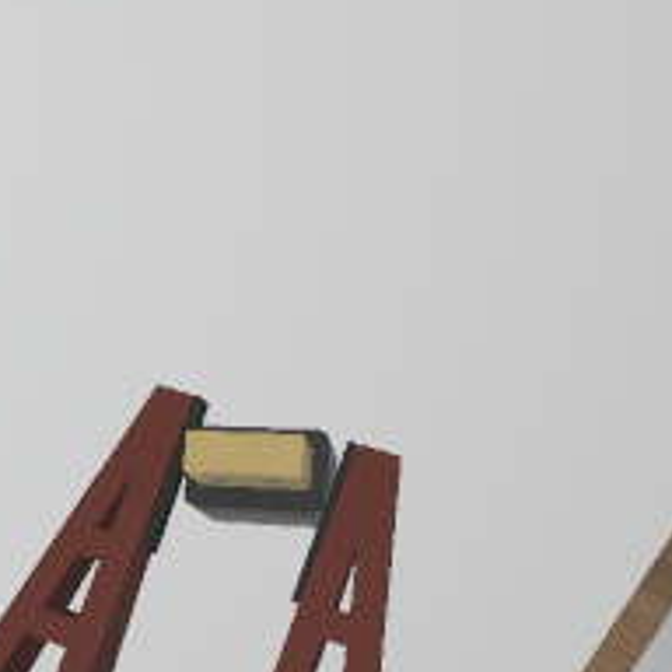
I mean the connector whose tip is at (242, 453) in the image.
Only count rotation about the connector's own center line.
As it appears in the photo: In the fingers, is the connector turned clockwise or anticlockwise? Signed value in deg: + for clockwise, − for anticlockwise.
-15.2
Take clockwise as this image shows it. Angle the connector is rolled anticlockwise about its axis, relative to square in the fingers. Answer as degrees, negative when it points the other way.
15.2
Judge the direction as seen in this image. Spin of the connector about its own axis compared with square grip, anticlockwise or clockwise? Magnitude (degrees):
15.2 deg anticlockwise
